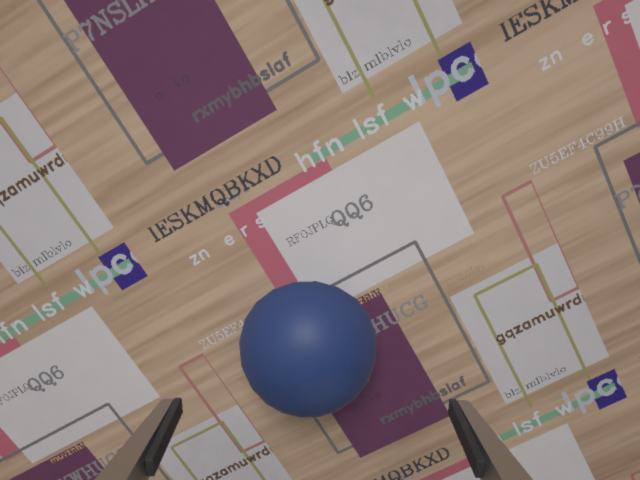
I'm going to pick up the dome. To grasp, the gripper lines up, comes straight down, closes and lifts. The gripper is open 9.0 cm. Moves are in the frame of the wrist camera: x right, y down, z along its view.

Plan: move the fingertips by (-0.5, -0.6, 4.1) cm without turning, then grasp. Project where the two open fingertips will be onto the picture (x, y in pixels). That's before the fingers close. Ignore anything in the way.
(199, 356) and (410, 357)

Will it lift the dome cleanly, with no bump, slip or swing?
Yes
